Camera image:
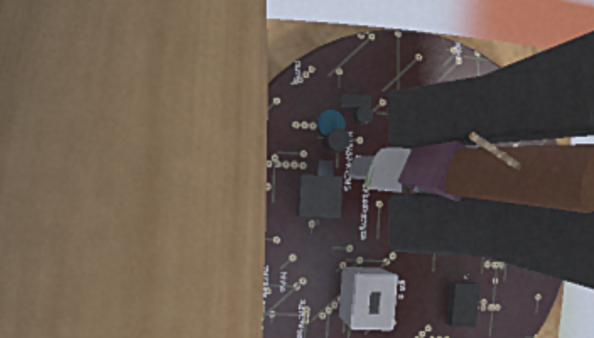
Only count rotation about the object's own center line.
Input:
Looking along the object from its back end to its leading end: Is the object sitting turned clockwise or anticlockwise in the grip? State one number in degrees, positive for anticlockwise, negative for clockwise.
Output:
-26
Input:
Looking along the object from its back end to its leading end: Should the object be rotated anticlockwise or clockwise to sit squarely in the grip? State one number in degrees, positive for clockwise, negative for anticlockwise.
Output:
-26
